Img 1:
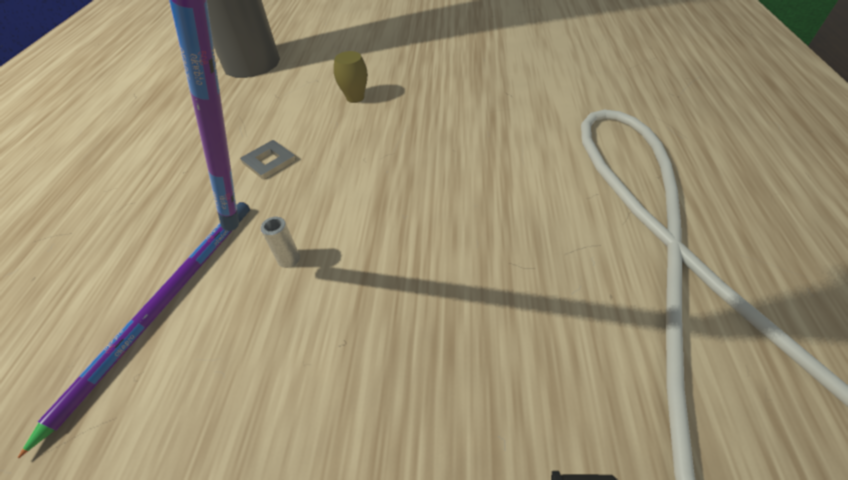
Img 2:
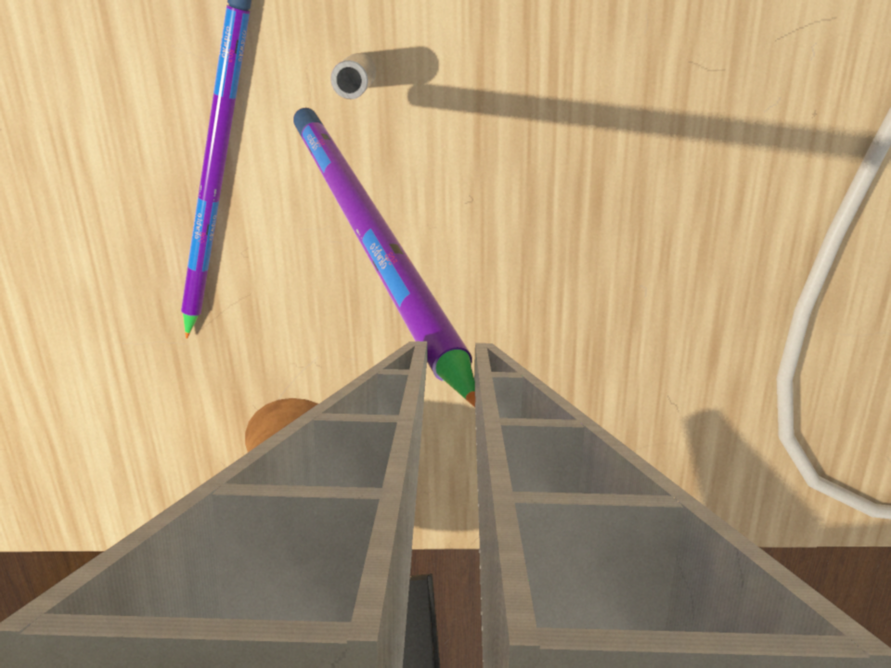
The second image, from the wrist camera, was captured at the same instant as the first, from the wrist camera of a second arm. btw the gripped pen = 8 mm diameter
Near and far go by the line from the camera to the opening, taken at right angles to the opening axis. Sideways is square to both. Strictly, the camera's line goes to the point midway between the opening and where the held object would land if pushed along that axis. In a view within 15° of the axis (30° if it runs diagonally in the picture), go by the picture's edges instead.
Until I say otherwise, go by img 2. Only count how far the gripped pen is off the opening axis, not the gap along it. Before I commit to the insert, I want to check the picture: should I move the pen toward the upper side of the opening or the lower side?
Move it toward the upper side in the picture.
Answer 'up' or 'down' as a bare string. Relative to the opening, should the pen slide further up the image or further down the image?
up
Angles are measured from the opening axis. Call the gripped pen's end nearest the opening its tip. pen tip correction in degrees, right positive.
21
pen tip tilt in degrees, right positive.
-21
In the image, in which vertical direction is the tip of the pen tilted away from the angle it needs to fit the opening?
Up
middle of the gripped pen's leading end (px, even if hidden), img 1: (229, 224)
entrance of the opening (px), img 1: (272, 225)
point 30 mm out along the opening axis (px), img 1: (251, 179)
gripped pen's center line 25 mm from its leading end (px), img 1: (224, 196)
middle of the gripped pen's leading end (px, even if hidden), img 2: (304, 118)
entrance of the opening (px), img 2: (349, 80)
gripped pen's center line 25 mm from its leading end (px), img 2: (322, 147)
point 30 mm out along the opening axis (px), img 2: (335, 92)
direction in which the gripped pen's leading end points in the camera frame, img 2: [-0.35, -0.56, 0.75]
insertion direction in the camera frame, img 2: [0.01, -0.43, 0.90]
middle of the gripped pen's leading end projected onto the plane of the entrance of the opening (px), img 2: (311, 112)
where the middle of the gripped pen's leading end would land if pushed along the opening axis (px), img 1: (239, 240)
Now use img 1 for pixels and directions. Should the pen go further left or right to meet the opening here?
right
